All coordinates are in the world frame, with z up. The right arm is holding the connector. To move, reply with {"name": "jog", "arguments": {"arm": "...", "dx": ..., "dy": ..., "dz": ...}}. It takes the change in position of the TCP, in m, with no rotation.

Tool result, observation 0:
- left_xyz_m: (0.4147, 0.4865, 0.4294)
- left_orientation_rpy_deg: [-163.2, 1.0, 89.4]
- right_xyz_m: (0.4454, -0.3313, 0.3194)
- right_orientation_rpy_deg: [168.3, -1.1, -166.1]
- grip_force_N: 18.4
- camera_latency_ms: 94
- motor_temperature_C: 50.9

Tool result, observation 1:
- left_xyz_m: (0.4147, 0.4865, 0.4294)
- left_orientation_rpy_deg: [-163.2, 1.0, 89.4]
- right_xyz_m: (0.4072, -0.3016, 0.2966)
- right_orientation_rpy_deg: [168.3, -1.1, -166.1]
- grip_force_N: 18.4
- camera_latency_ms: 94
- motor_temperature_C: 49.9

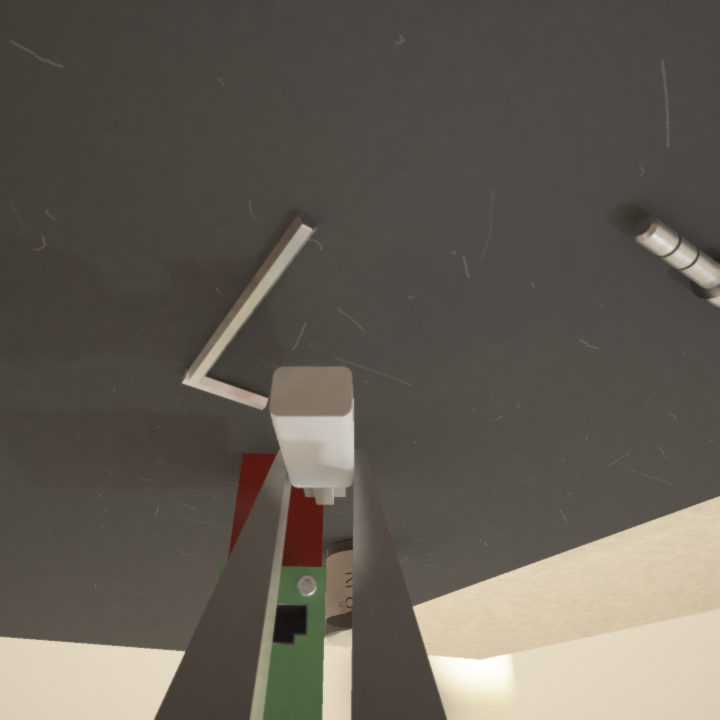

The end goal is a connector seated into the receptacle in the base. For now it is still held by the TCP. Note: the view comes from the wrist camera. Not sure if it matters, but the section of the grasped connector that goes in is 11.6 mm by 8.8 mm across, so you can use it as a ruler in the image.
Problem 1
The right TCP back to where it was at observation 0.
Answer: {"name": "jog", "arguments": {"arm": "right", "dx": 0.0382, "dy": -0.0297, "dz": 0.0228}}
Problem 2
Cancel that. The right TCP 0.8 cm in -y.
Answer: {"name": "jog", "arguments": {"arm": "right", "dx": 0.0000, "dy": -0.0080, "dz": 0.0000}}
